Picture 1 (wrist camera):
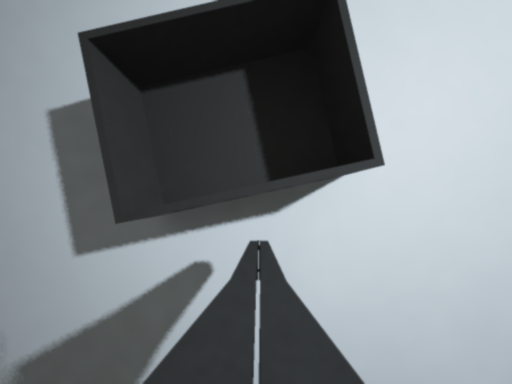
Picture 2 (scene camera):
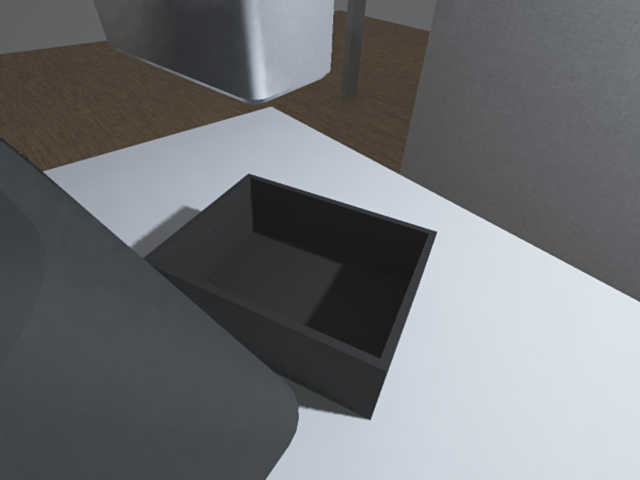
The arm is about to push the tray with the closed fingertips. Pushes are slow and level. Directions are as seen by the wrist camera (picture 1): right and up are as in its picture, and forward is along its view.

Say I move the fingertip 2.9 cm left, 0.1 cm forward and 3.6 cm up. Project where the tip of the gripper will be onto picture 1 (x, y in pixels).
[204, 177]

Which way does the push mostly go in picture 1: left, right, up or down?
up

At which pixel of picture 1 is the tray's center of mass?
[235, 120]

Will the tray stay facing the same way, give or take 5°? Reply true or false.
false

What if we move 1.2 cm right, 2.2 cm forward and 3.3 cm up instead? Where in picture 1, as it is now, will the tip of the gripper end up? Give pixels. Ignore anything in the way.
[277, 185]

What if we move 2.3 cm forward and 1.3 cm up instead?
[258, 215]

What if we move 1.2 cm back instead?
[259, 252]
